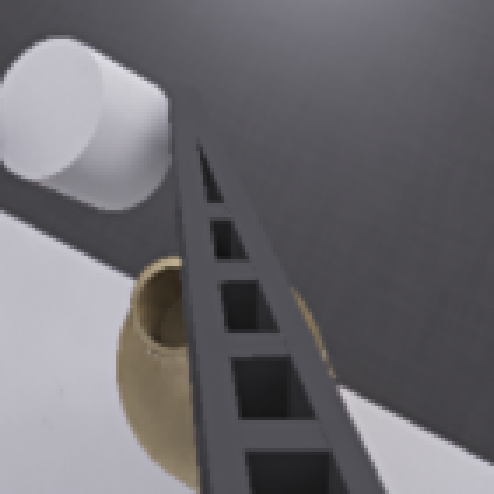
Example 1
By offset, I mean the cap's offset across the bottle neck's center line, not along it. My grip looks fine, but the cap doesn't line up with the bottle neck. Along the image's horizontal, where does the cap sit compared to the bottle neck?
To the left of it.
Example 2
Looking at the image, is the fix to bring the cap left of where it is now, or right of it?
The fix is to bring it right.
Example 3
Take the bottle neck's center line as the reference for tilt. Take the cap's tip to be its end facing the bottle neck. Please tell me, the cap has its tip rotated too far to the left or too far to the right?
Too far to the right.
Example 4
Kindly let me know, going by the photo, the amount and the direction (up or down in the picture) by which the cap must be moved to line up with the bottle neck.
Down, 16.4 mm
